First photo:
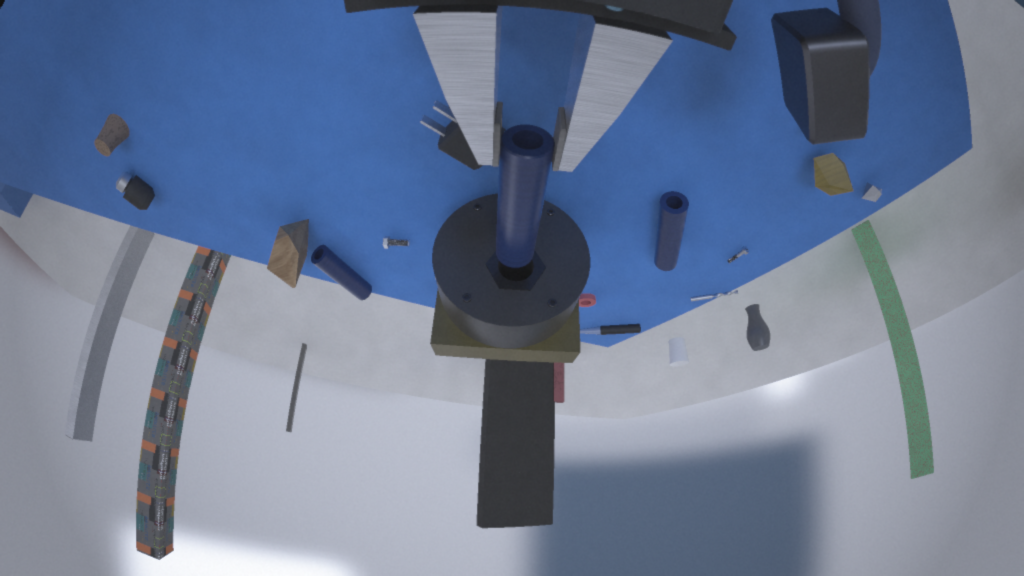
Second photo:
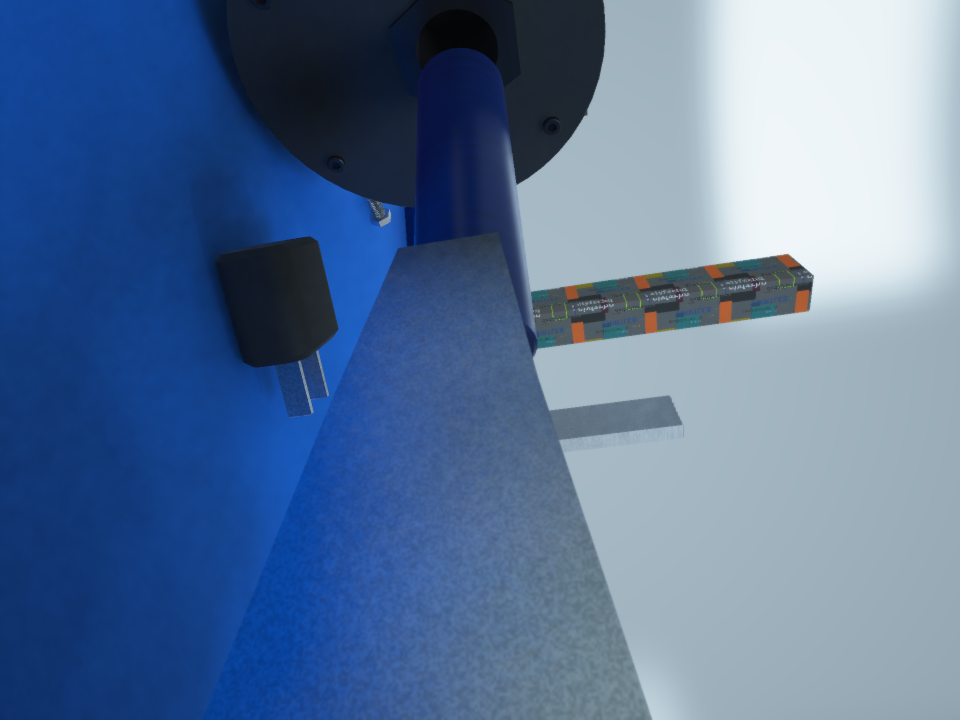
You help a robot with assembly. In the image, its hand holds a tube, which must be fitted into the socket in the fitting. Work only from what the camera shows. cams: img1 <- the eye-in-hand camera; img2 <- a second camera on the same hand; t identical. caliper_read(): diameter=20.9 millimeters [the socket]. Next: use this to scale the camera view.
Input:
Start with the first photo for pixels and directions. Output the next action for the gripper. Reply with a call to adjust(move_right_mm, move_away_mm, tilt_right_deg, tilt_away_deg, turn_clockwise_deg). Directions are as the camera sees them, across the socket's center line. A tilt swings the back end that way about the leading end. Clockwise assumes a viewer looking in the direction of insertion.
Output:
adjust(1.6, 0.2, 0, 0, 0)
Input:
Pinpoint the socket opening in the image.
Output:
[515, 265]
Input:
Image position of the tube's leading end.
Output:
[514, 251]
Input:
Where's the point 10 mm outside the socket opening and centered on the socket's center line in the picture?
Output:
[517, 256]
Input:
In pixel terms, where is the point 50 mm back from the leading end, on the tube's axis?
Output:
[522, 188]
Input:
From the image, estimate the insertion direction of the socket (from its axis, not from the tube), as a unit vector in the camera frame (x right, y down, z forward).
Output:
[-0.07, 0.45, 0.89]
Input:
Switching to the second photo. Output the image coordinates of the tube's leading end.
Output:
[460, 90]
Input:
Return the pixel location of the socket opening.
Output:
[457, 52]
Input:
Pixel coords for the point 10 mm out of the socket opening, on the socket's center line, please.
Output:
[458, 73]
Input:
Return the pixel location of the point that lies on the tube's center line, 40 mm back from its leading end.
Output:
[466, 199]
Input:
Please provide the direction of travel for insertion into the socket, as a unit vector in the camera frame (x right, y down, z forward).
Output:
[-0.05, -0.81, 0.58]
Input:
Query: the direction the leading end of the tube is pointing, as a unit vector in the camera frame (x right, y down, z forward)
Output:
[-0.05, -0.81, 0.58]
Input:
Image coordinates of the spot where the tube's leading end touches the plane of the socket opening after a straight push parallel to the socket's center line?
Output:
[459, 58]
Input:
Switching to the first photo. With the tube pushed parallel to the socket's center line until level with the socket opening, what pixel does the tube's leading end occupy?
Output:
[513, 265]
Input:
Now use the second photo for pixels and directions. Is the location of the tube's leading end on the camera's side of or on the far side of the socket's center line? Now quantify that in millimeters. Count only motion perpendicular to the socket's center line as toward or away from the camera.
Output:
Far side, 1.6 mm
